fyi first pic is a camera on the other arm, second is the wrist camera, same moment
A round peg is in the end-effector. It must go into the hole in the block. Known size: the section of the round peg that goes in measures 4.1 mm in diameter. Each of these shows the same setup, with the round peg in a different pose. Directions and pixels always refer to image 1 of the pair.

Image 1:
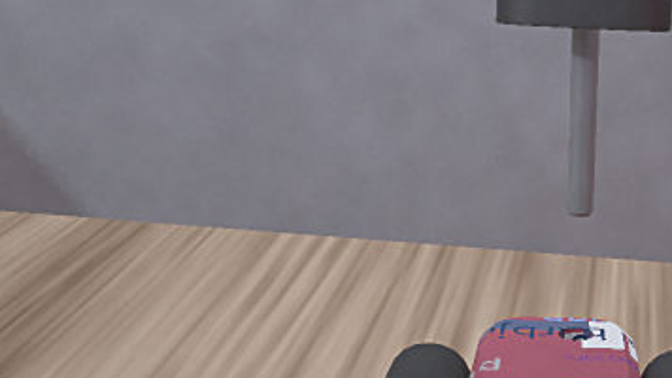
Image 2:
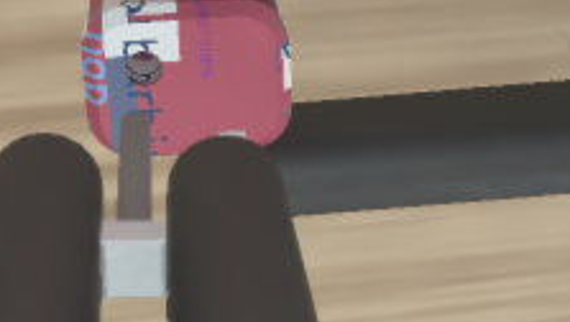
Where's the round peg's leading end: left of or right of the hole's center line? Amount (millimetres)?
0.1 mm right

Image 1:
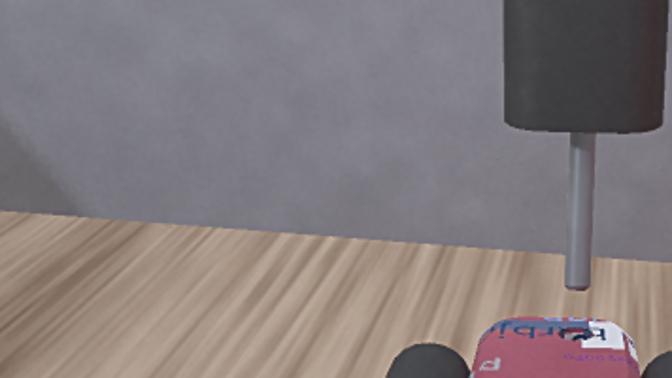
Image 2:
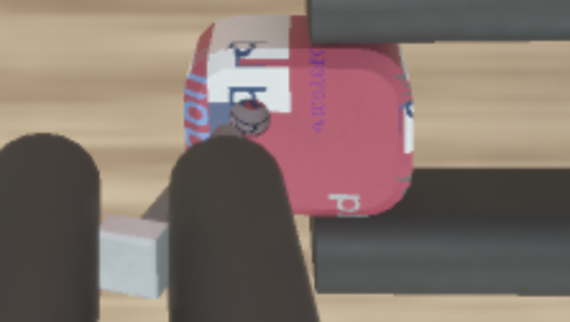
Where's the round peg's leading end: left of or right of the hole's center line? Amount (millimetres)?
0.0 mm

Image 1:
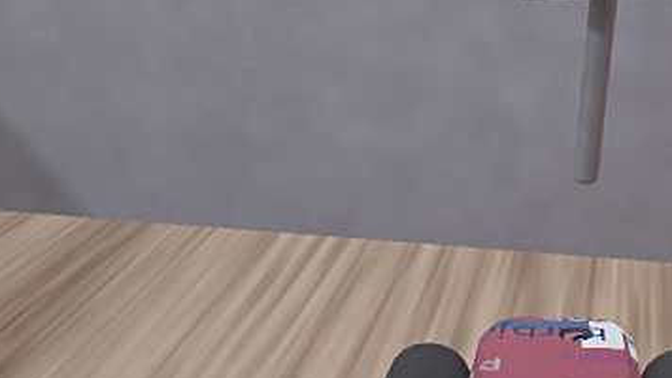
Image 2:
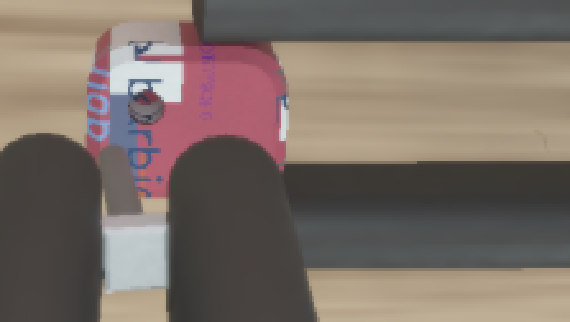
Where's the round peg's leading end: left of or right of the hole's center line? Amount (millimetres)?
0.7 mm right
